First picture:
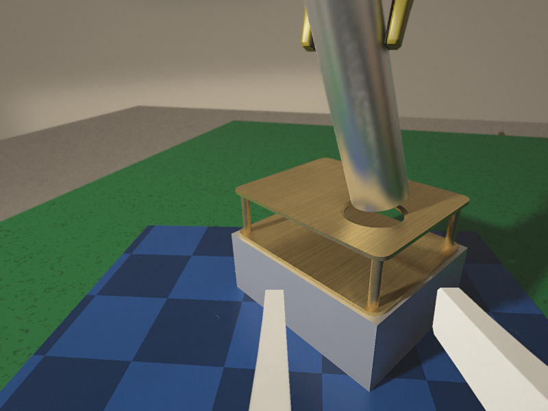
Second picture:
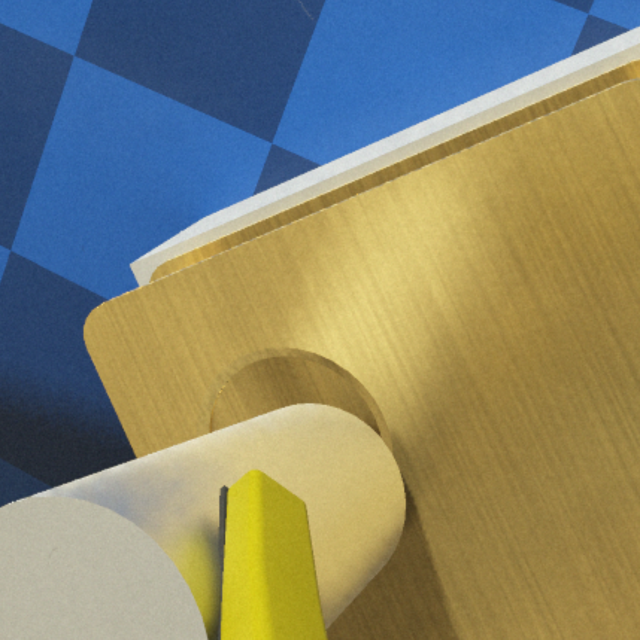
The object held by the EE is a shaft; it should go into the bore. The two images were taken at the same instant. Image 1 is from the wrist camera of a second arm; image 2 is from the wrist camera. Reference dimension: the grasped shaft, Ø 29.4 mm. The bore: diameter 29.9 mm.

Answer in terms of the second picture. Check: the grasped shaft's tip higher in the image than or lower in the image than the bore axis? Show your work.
Tip at (313, 497), bore at (292, 446)
Gap along the axis ≈ 5.7 mm
Pushed straight in, it lands at (322, 483)
Its miss has a component of 31.8 px down in the image
Scale that way ≈ 5.81 px/mm
Offset = 31.8 / 5.81 = 5.5 mm
=> Lower
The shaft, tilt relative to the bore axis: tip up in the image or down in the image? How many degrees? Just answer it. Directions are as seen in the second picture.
15° down
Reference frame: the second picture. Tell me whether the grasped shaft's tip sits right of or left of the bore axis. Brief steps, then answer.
Tip at (313, 497), bore at (292, 446)
Gap along the axis ≈ 5.7 mm
Pushed straight in, it lands at (322, 483)
Its miss has a component of 31.4 px right
Scale that way ≈ 5.96 px/mm
Offset = 31.4 / 5.96 = 5.3 mm
=> Right
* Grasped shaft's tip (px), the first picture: (379, 196)
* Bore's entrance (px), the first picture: (373, 211)
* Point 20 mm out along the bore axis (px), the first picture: (377, 174)
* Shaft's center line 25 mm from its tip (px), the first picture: (371, 152)
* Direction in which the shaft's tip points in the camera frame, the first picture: [0.30, 0.84, 0.46]
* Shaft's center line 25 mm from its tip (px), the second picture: (271, 525)
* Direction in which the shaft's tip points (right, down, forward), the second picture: [0.33, 0.15, 0.93]
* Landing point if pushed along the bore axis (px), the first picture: (378, 206)
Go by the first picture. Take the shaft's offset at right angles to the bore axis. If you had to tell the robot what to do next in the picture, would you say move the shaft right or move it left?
I'd say move it left.
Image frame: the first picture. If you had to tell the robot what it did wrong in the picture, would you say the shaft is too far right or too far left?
I'd say it's too far right.
